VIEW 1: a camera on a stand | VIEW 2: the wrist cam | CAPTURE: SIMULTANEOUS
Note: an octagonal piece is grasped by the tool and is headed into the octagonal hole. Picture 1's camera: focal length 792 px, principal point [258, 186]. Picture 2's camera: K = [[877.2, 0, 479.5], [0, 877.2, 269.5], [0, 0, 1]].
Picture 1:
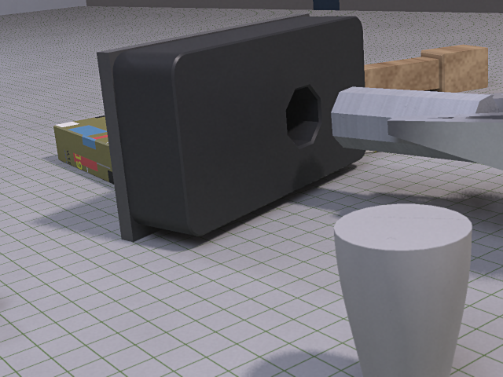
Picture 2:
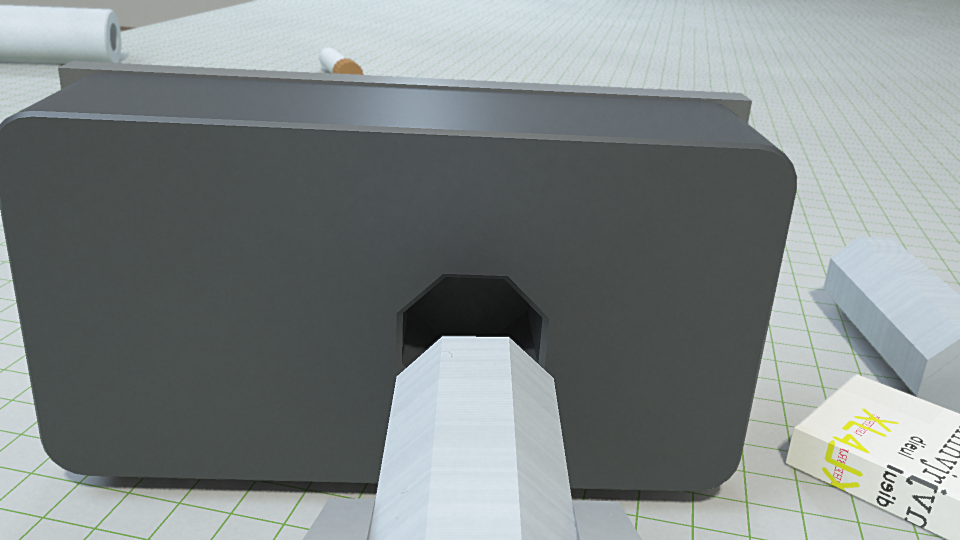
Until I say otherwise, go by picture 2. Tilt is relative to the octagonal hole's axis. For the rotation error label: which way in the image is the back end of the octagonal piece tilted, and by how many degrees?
Left, 2°
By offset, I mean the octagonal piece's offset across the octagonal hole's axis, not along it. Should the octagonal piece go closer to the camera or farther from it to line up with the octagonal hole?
Farther
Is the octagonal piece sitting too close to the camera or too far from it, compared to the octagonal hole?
Too close
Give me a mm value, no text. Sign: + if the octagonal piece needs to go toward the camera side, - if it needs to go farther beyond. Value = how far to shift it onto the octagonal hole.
-1.0
